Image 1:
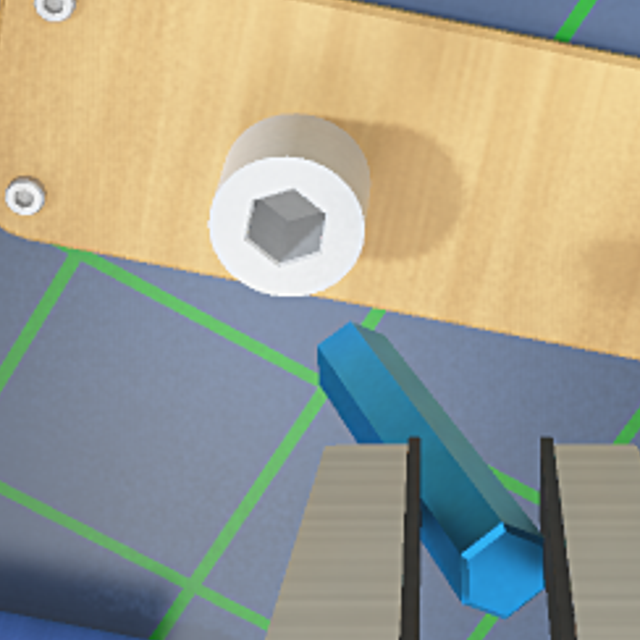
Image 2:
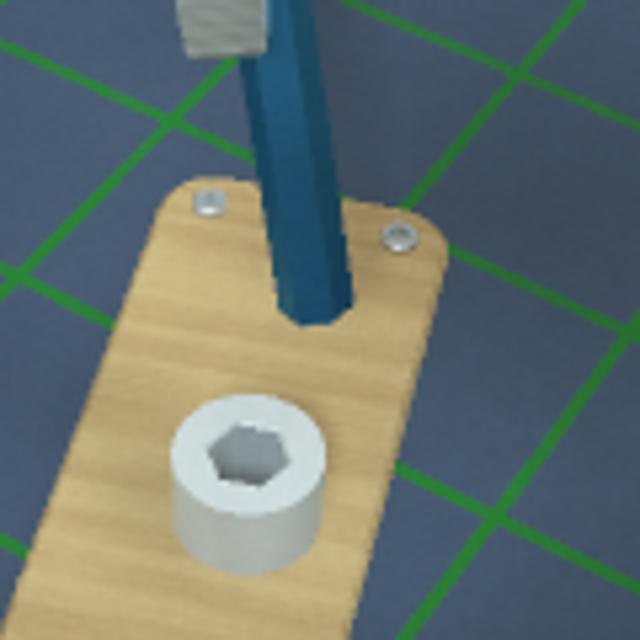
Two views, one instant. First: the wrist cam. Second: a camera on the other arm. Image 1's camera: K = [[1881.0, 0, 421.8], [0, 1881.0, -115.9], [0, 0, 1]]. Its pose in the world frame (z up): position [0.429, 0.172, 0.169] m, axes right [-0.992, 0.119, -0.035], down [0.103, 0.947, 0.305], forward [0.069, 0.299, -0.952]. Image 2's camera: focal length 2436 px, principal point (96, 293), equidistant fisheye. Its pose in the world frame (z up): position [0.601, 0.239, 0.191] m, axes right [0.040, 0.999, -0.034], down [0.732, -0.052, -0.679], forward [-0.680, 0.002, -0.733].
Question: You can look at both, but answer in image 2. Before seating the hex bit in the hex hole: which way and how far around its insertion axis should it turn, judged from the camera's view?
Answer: clockwise 12.1°

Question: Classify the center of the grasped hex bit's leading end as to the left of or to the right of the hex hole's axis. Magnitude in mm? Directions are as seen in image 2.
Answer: right, 5.9 mm

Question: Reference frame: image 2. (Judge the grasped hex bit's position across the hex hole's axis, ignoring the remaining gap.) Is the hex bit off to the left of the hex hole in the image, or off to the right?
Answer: It's off to the right.

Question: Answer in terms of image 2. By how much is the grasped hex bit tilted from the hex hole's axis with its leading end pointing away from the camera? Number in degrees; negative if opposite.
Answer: -19.6

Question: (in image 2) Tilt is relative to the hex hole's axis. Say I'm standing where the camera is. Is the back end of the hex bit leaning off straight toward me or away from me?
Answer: Away

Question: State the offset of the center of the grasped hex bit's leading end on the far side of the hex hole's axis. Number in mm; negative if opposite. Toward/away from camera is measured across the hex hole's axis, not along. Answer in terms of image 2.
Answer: 6.8

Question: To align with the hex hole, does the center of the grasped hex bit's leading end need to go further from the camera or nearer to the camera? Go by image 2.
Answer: nearer

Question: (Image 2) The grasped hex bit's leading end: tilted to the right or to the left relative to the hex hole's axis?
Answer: right

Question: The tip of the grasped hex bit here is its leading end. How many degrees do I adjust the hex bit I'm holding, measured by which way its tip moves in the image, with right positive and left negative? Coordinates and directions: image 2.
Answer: -9.7°
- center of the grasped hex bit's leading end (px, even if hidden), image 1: (350, 357)
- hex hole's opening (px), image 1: (286, 227)
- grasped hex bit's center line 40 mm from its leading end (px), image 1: (504, 572)
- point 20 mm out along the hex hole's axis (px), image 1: (261, 342)
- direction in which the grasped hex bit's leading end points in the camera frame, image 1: [-0.30, -0.13, 0.95]
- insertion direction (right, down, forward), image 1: [0.03, -0.30, 0.95]
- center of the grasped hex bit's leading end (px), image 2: (317, 311)
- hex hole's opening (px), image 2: (248, 453)
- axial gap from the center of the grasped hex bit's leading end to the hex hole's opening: 12.7 mm
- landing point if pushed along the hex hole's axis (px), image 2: (313, 400)
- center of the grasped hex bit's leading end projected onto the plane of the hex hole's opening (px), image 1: (360, 285)
